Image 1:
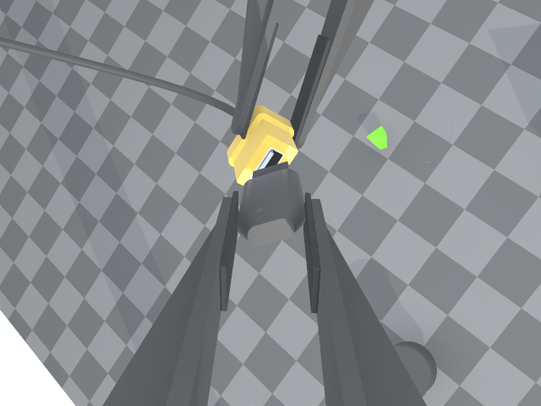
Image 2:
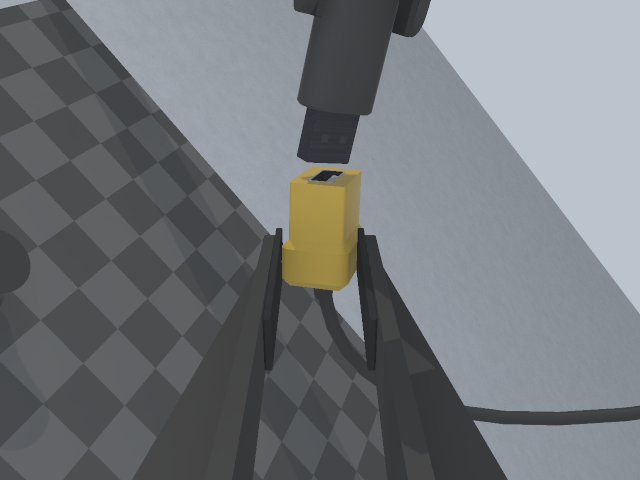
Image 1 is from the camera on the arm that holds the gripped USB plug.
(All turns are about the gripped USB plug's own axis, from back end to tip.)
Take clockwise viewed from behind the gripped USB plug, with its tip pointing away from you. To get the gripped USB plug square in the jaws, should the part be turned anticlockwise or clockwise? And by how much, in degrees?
clockwise, 19.0 deg
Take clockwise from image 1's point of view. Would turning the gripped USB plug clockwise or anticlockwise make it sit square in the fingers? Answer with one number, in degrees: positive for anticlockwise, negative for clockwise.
-19.0
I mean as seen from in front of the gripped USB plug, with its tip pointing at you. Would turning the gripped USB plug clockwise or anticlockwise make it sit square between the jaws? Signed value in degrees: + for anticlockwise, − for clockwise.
+19.0
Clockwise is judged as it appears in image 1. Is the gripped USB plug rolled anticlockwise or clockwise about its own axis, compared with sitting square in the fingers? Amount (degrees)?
anticlockwise, 19.0 deg
